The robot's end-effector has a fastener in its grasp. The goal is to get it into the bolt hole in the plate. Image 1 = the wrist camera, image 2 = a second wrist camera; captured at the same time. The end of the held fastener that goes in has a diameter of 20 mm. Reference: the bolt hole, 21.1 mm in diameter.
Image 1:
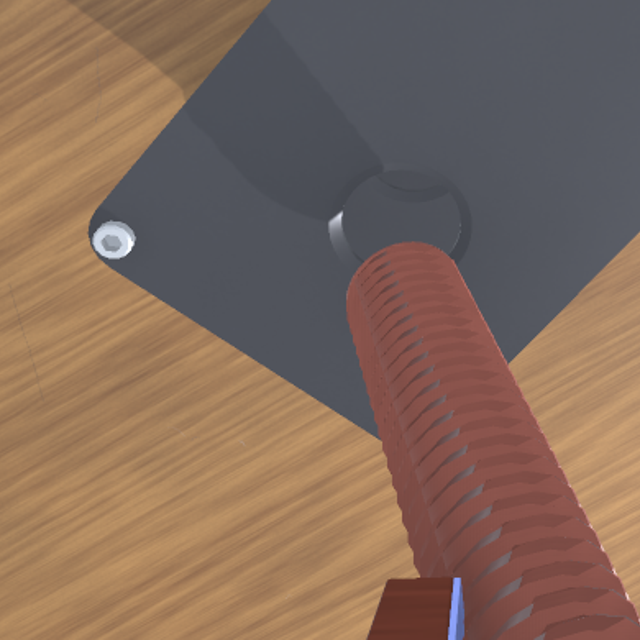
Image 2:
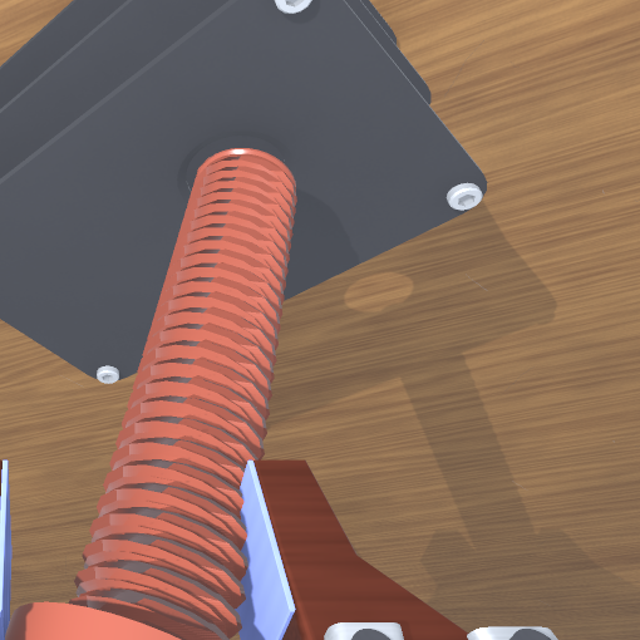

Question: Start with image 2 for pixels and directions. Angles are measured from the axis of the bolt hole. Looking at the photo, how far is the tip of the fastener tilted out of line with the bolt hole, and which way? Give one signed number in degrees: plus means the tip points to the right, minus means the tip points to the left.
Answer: 15°

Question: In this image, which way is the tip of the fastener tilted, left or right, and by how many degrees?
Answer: Right, 15 degrees
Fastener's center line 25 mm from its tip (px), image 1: [438, 381]
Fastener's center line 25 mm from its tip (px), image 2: [226, 274]
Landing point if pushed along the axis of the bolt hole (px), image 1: [407, 260]

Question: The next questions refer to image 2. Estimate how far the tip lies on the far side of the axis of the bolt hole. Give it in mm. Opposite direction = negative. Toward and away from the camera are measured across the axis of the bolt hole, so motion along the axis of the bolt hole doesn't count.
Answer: -7

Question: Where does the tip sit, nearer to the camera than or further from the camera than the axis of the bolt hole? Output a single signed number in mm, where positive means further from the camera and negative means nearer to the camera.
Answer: -7

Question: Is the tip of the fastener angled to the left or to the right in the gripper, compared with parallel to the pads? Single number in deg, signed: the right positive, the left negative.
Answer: 20
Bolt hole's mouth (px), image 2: [235, 177]
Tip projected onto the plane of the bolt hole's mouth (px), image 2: [238, 153]
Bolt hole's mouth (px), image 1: [400, 227]
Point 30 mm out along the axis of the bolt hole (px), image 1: [384, 327]
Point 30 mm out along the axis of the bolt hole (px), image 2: [258, 282]
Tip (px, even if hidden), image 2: [245, 185]
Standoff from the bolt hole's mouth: 10 mm
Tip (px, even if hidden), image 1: [403, 292]
